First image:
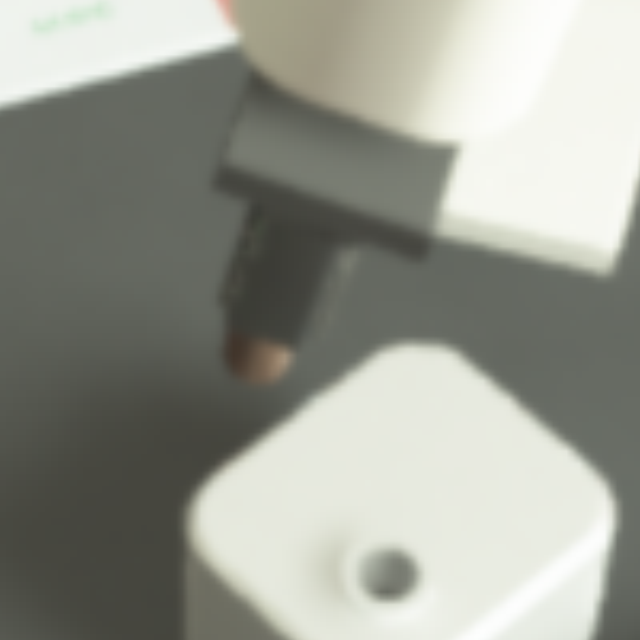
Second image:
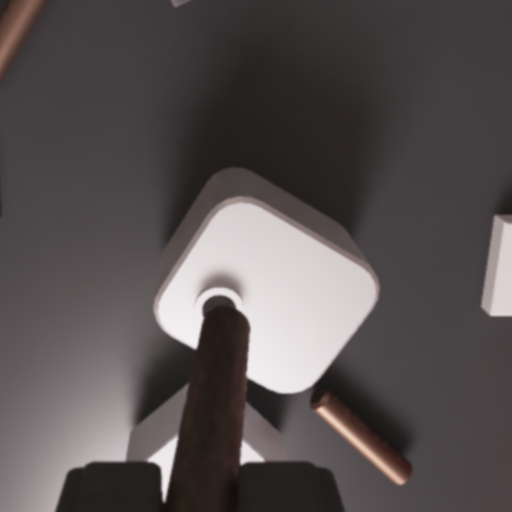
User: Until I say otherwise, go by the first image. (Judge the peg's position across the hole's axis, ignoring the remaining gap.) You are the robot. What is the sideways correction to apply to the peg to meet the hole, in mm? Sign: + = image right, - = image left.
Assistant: +20.2 mm

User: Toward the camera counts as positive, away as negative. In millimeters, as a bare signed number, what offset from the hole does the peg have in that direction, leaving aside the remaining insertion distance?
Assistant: -3.6

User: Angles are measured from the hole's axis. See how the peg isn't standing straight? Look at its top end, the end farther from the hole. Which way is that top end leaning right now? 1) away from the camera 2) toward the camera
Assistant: 2

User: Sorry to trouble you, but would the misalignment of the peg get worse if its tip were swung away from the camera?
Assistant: Yes
